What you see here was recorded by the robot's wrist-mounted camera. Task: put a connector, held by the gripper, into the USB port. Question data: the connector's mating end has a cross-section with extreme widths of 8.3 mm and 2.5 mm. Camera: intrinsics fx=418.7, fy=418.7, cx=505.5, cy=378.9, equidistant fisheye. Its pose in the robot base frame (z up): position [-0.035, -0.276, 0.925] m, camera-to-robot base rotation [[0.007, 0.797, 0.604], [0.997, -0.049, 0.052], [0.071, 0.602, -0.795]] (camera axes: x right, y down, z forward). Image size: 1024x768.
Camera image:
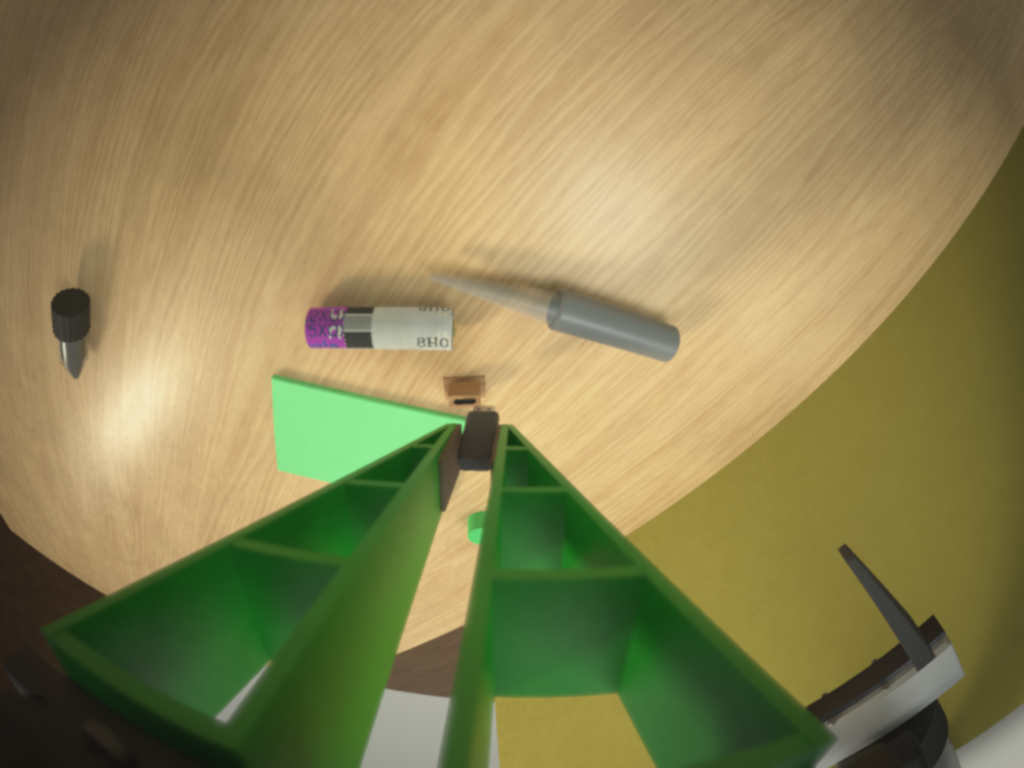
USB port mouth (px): (464, 401)
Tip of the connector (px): (484, 408)
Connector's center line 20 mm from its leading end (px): (480, 435)
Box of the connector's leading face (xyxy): [473, 405, 496, 411]
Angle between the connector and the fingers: 13°
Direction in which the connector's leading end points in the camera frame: [0.03, -0.36, 0.93]
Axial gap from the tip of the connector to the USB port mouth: 5.4 mm
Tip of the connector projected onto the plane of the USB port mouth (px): (484, 398)
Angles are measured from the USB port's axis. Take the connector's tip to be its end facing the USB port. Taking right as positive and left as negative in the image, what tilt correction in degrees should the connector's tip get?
-6°
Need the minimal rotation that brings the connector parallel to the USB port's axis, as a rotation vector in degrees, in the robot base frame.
[-5, 16, 0]
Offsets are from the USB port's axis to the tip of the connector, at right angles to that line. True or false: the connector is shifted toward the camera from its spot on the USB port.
True
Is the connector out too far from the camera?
No
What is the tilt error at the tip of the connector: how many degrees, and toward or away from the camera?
16° away from the camera
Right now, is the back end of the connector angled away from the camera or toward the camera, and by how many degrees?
Toward the camera, 16 degrees
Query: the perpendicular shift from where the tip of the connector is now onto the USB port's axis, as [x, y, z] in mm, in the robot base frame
[0.9, -7.3, 0.0]
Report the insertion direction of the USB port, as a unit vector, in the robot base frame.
[0.00, 0.00, -1.00]
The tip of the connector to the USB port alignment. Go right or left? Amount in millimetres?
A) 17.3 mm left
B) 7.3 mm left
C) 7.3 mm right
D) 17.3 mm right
B
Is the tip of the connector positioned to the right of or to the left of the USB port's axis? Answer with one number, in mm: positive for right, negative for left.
7.3
